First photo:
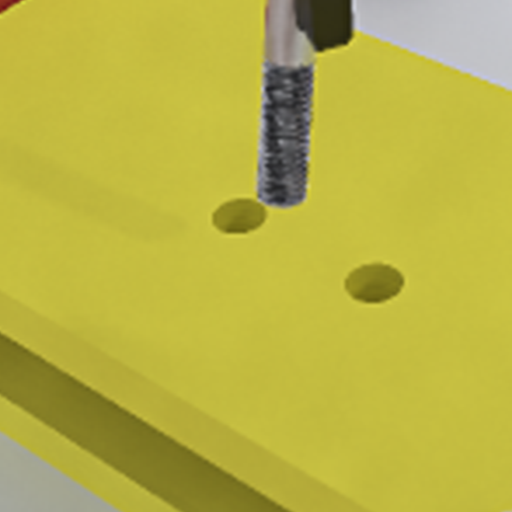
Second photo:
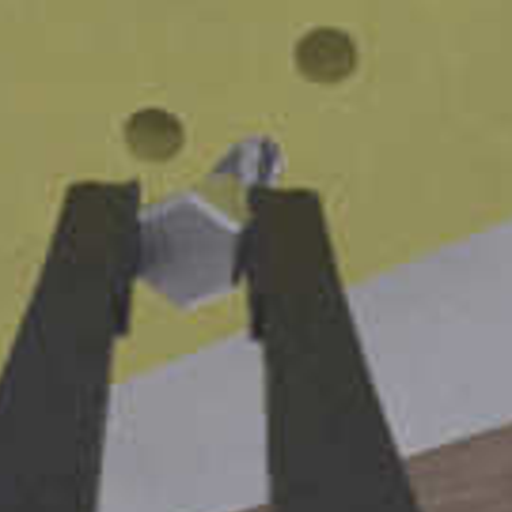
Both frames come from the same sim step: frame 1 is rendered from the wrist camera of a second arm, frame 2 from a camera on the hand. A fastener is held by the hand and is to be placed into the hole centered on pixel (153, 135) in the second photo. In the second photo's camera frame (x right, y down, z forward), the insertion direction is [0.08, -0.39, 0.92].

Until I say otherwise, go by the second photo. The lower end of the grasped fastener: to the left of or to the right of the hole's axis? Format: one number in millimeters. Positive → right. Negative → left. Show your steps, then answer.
Tip at (256, 161), hole at (153, 135)
Gap along the axis ≈ 10.5 mm
Pushed straight in, it lands at (261, 120)
Its miss has a component of 103.4 px right
Scale that way ≈ 9.07 px/mm
Offset = 103.4 / 9.07 = 11.4 mm
=> 11.4
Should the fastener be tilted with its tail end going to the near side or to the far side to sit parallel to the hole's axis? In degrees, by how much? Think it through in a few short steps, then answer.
Tip at (256, 161)
30 mm back along its center line: (196, 239)
If it were straight, that would be at (241, 309)
The difference has a component of 56.1 px to the near side
At about 9.87 px/mm, that's 56.1 / 9.87 = 5.7 mm
Its tail end leans asin(5.7 / 30) = 11° that way, so its tip points to the far side
=> 11° to the far side
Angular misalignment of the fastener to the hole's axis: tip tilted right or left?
right
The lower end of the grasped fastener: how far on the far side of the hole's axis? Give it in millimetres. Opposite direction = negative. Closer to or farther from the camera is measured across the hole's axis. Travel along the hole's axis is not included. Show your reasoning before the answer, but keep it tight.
The second photo: tip at (256, 161), hole at (153, 135)
The first photo: tip at (280, 197), hole at (239, 216)
Let g be the gap along the axis, d the offset away from the second photo's camera, and s the offset to the right in the second photo
s ≈ 11.4 mm
In the second photo it looks 0.2 mm out along the axis: 0.44 g + 0.9 d - 0.06 s = 0.2
In the first photo it looks 1.3 mm out along the axis: 0.78 g - 0.05 d - 0.62 s = 1.3
Solving: g = 10.5 mm, d = -4.1 mm
=> -4.1
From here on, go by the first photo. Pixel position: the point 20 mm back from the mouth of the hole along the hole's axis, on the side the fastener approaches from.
(219, 82)
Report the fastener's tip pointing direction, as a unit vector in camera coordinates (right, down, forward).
[-0.05, 0.92, 0.38]
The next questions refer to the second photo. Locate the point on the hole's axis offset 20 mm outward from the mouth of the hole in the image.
(133, 220)
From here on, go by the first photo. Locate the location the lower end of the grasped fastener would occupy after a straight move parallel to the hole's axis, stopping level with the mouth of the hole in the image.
(290, 267)
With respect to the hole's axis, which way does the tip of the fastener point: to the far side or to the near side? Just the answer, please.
near side
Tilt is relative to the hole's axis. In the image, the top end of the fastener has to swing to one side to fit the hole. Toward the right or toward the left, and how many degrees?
Toward the left, 10°
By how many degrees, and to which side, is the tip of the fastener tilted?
10° to the left
